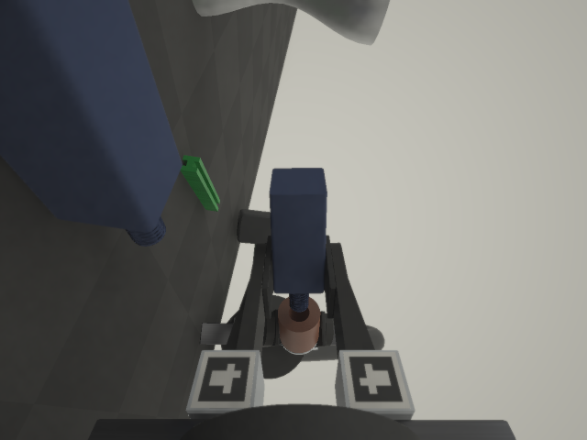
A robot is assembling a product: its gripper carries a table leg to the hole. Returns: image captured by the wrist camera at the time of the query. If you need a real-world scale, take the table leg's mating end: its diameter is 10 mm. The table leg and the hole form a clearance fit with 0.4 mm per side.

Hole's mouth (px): [299, 312]
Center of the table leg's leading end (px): [299, 304]
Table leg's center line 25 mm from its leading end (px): [298, 269]
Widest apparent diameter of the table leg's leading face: 19 px
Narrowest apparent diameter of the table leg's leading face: 15 px
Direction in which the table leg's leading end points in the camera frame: [0.02, 0.81, 0.59]
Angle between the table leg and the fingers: 90°
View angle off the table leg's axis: 38°
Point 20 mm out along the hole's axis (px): [299, 289]
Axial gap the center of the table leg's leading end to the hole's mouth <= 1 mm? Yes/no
No
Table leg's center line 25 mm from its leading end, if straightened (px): [298, 273]
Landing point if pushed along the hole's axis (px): [299, 312]
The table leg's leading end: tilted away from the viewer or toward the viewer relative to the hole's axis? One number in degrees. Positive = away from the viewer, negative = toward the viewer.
-6
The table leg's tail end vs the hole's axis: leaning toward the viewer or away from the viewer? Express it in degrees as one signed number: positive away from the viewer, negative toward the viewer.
6
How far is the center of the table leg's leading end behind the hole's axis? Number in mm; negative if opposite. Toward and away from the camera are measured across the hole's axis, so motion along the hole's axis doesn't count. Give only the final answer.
0
